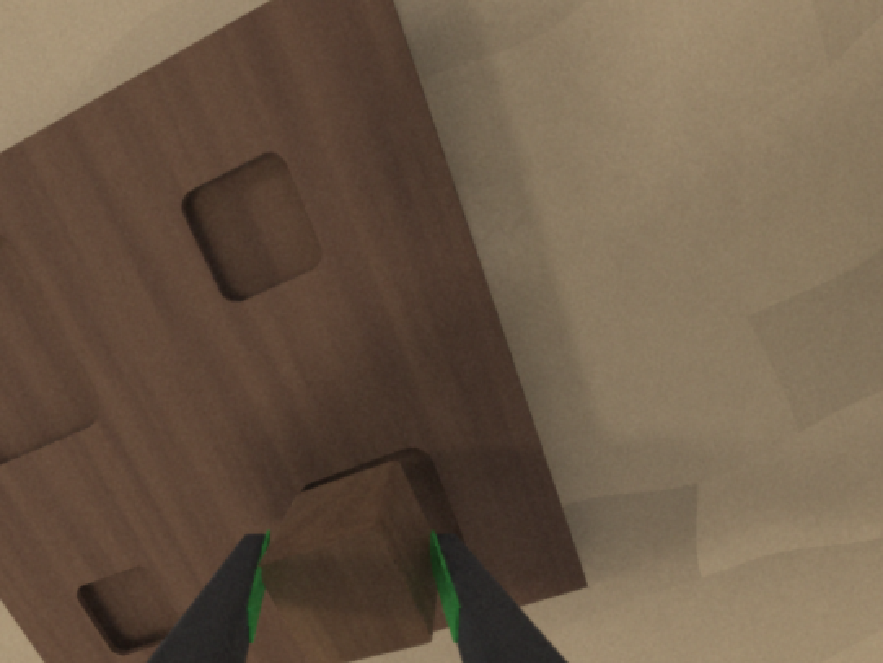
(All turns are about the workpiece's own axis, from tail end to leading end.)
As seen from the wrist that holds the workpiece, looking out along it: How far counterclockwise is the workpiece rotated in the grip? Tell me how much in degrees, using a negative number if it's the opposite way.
+26
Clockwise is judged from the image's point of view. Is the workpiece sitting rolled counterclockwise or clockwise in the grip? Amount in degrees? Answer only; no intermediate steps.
26 deg counterclockwise
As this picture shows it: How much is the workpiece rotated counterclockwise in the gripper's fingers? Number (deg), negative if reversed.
+26
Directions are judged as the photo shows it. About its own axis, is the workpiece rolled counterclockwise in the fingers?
yes
